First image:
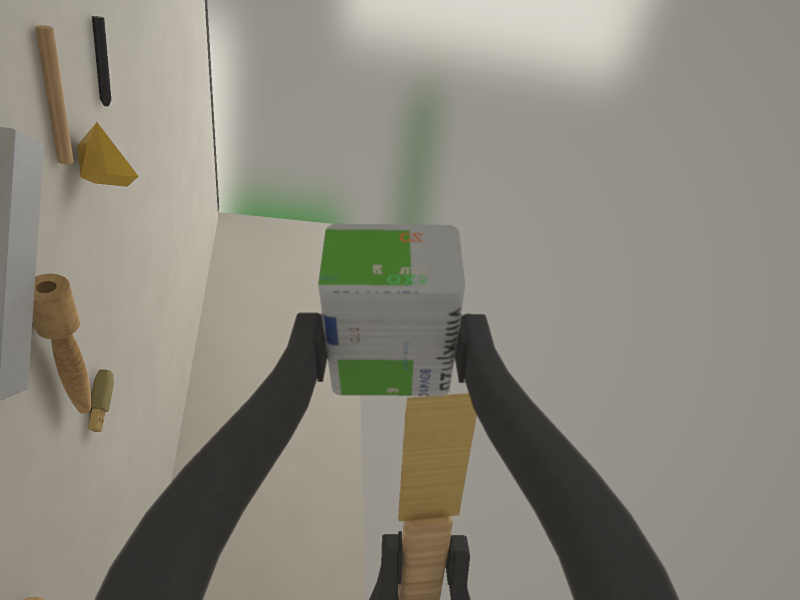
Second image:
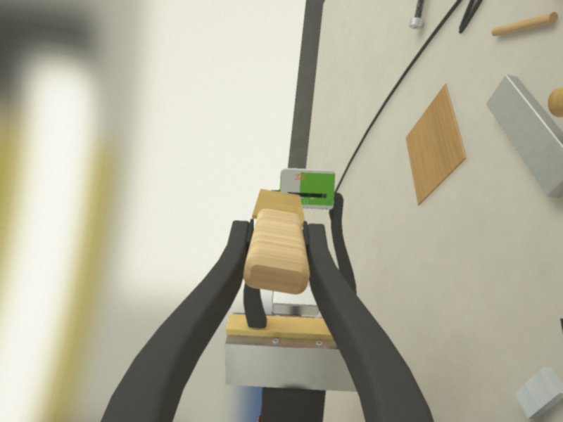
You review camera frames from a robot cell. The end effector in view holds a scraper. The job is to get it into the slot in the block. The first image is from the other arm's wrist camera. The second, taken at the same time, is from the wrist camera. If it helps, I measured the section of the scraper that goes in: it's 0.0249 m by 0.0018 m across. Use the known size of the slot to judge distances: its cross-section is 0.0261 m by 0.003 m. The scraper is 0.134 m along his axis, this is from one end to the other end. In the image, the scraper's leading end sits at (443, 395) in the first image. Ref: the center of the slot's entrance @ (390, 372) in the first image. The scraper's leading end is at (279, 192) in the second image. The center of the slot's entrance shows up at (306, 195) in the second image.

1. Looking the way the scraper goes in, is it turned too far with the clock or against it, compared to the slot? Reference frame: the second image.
With it
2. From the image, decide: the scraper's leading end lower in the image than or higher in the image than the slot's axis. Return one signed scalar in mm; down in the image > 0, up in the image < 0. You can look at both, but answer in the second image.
-1.6
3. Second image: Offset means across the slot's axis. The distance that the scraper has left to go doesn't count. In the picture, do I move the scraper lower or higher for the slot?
Move it lower in the picture.
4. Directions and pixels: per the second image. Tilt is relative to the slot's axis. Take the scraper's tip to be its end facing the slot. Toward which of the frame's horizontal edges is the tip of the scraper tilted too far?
Toward the top edge
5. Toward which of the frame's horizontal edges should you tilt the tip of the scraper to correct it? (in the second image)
Toward the bottom edge
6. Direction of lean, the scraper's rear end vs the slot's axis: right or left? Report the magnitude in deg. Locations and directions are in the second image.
Right, 1°
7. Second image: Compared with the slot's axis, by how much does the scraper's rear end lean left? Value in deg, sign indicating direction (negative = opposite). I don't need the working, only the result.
-1
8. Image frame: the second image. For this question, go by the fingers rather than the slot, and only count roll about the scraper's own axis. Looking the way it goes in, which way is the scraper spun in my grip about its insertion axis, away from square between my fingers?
Clockwise
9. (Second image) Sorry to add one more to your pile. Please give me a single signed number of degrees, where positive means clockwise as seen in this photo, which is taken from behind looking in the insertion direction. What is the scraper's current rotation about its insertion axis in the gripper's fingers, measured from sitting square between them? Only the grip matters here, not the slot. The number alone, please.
8
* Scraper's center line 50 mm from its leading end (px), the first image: (432, 487)
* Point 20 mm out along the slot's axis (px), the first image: (390, 407)
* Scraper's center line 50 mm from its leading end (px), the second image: (279, 211)
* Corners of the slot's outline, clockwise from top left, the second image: (287, 192), (326, 193), (326, 198), (287, 196)
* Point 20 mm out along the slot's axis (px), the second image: (308, 195)
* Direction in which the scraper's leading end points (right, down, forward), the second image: [0.00, -0.23, 0.97]
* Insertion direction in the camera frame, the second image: [0.02, -0.04, 1.00]
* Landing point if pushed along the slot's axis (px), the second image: (280, 192)
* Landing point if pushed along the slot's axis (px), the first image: (446, 371)
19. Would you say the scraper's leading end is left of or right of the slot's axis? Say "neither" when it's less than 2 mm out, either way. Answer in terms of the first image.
Right
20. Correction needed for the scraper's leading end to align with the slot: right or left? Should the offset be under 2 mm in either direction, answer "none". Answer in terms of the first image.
Left
